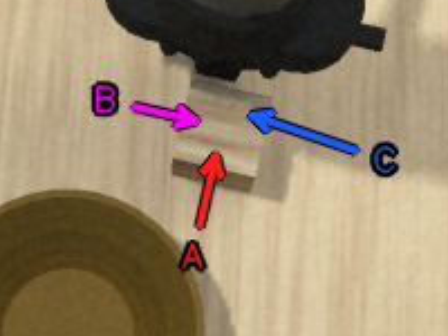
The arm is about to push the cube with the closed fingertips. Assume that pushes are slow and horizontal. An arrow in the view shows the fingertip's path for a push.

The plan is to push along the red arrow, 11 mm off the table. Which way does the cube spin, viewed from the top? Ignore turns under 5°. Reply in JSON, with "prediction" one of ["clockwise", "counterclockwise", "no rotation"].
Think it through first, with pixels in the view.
The push goes from (199, 225) to (215, 156).
In the view, it goes mostly up.
The center of mass is at (220, 136).
The push's line passes through the center of mass.
Pushing up, through the center of mass, slides it with almost no turn.
Answer: {"prediction": "no rotation"}
